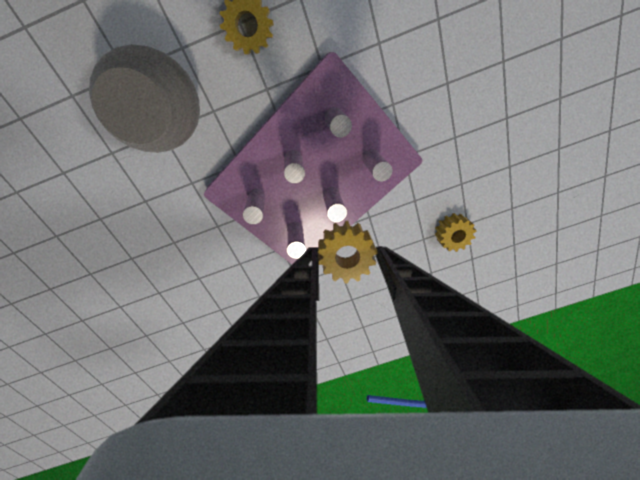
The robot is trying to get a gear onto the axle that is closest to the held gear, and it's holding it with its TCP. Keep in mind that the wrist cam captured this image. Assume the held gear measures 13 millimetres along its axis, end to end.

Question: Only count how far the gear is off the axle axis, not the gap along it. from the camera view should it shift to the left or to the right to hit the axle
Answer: to the right

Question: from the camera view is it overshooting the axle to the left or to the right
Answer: to the left

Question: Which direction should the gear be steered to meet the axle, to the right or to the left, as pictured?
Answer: It should be steered to the right.

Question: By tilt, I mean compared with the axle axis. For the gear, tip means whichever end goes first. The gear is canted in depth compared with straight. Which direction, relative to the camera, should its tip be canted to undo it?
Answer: Toward the camera

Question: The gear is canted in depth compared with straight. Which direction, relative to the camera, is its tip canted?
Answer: Away from the camera

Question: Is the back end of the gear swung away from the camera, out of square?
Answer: No
